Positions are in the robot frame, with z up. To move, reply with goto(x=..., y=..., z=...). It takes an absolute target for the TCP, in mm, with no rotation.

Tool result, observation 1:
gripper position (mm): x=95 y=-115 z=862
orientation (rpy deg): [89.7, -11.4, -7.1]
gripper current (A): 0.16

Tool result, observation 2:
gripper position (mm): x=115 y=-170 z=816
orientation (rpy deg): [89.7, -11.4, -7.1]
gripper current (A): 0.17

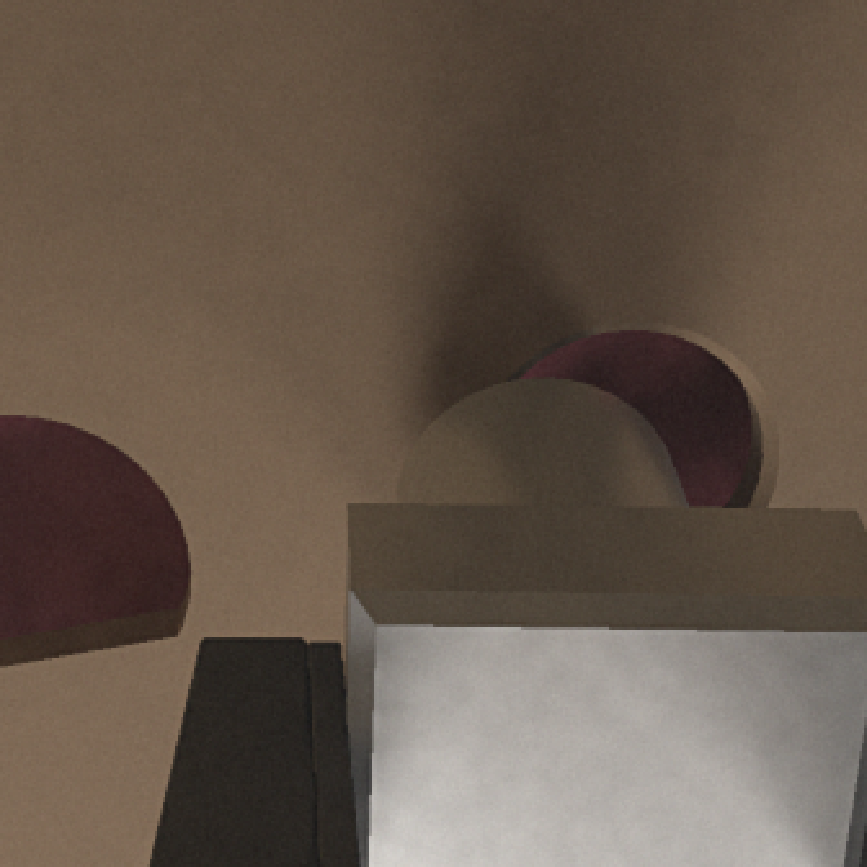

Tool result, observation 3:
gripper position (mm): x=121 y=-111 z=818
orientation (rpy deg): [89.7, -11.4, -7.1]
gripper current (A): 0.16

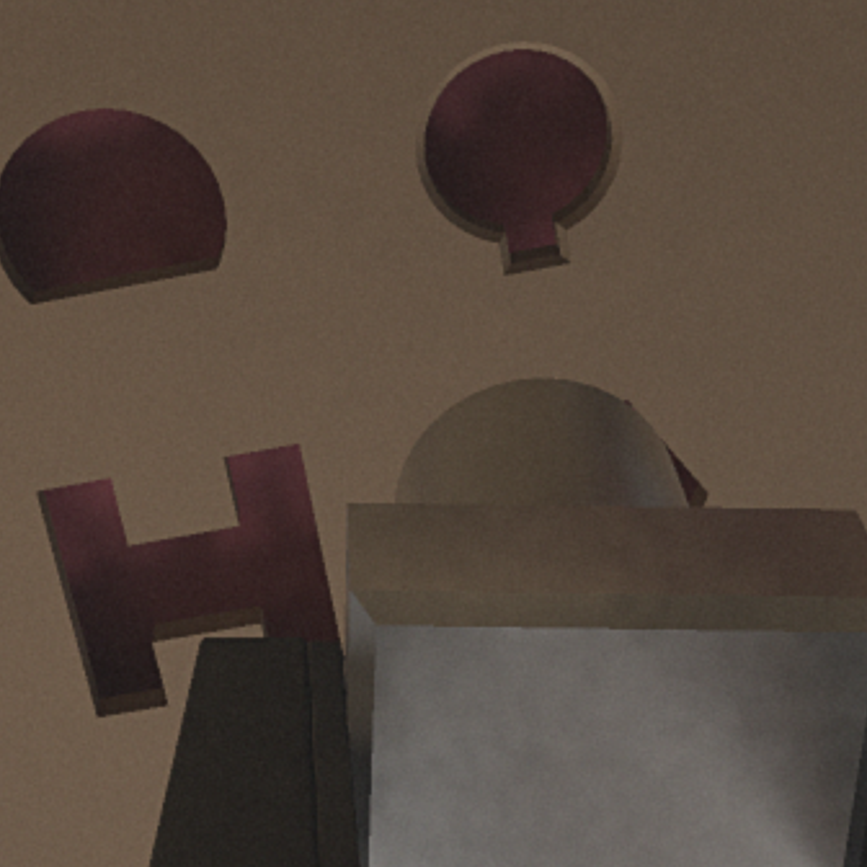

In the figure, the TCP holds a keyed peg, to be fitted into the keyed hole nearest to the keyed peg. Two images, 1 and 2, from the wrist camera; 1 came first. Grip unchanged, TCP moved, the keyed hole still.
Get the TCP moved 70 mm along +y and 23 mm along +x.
goto(x=144, y=-41, z=818)
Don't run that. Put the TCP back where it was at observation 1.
goto(x=95, y=-115, z=862)
